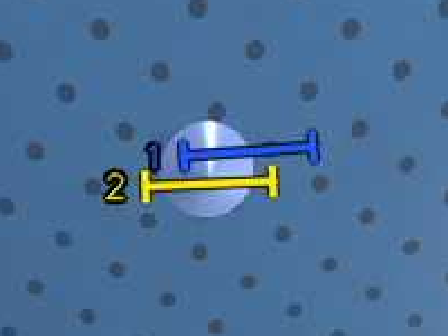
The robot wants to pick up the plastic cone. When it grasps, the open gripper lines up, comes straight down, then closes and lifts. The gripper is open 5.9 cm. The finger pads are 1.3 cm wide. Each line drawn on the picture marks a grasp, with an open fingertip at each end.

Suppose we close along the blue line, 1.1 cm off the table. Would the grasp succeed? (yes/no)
no
